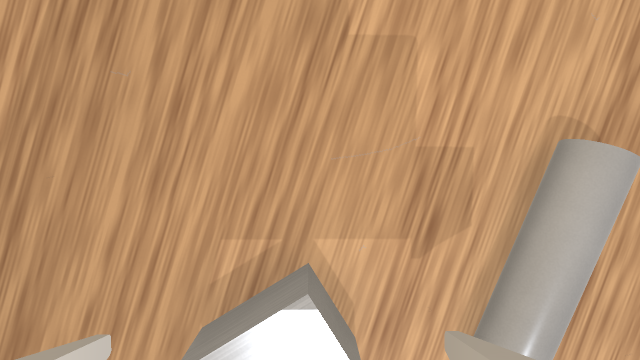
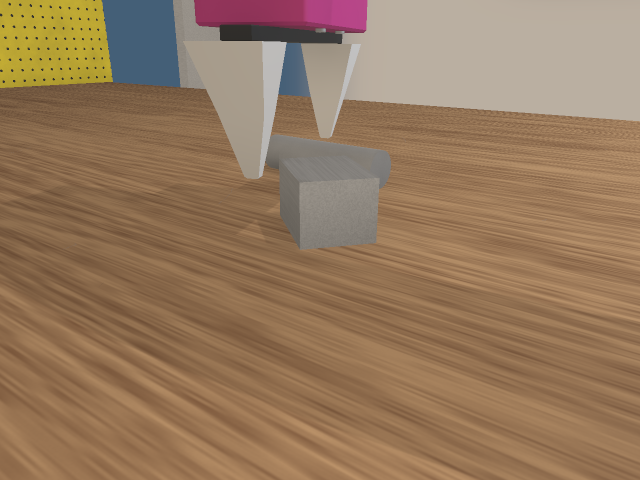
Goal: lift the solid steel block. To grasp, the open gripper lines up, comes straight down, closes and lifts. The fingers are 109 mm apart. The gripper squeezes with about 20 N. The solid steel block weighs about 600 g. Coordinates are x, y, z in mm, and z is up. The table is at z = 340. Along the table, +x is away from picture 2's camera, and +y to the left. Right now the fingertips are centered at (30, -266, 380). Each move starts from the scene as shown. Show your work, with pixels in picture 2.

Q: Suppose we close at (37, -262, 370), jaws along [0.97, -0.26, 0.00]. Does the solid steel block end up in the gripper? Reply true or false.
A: Open fingertips: (253, 194) and (315, 150)
Their height above the table: 30 mm
Way in: clear.
The fingers overlap it by 5 mm from their tips.
They meet a corner or a slope.
That's too steep for friction to hold.
Answer: false

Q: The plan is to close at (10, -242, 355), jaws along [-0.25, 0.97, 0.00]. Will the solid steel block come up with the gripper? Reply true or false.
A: Open fingertips: (140, 214) and (349, 200)
Their height above the table: 15 mm
Way in: a finger hits the solid steel block at (349, 166).
Answer: false

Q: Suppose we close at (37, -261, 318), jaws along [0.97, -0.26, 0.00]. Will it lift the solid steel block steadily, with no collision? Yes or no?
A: Open fingertips: (255, 294) and (313, 225)
Their height above the table: -22 mm
Way in: a finger hits the table at (318, 194).
Answer: No

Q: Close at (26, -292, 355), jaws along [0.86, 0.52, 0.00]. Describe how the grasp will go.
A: Open fingertips: (296, 179) and (408, 229)
Their height above the table: 15 mm
Way in: clear.
The fingers overlap it by 20 mm from their tips.
Width at the pads: 59 mm
Once gripped, the pads press on it about 10° from head-on.
Weight: about 600 g
Center of mass: (325, 198), 14 mm horizontally from the middle of where it's gripped
The pads can hold that.
Answer: It's held firmly, and lifts cleanly.

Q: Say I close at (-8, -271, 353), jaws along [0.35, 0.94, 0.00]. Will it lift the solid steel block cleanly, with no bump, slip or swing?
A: Open fingertips: (208, 210) and (414, 237)
Their height above the table: 13 mm
Way in: clear.
The fingers overlap it by 21 mm from their tips.
They meet a corner or a slope.
That's too steep for friction to hold.
Answer: No

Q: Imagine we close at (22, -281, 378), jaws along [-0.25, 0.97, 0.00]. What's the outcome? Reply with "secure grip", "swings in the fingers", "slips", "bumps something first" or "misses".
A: Open fingertips: (219, 165) and (419, 156)
Their height above the table: 38 mm
Way in: clear.
Between the pads: nothing. They close 4 mm short of it.
Answer: misses

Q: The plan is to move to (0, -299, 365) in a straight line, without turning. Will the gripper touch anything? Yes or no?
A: Path of the gripper's tip: (296, 154) to (360, 195)
Height above the table: 40 mm to 25 mm
Nothing is in the way.
Answer: No

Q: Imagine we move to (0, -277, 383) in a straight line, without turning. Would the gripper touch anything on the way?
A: Path of the gripper's tip: (296, 154) to (315, 159)
Height above the table: 40 mm to 43 mm
Nothing is in the way.
Answer: No
